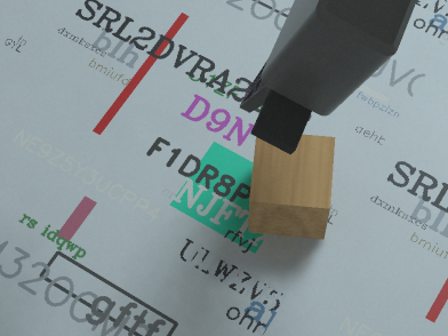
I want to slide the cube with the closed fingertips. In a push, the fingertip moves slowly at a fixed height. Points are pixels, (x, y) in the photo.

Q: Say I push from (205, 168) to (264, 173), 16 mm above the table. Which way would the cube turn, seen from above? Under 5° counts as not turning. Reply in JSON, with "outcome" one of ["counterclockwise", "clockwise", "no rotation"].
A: {"outcome": "clockwise"}
